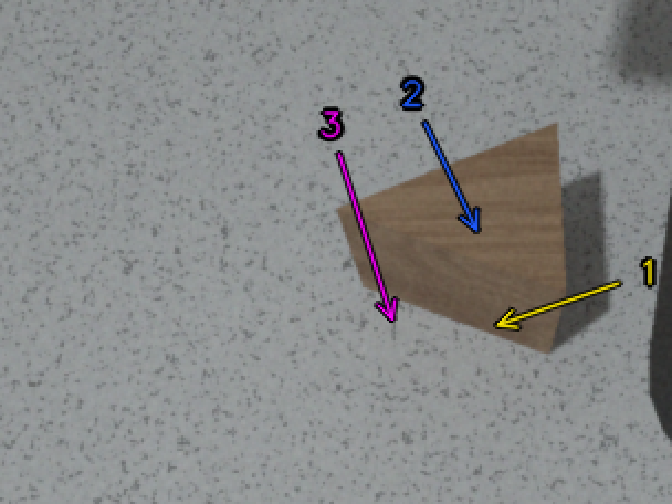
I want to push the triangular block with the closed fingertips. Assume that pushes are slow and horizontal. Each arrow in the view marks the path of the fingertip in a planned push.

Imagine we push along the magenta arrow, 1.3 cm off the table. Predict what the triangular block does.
It slides, and turns counterclockwise by about 55° (seen from above).
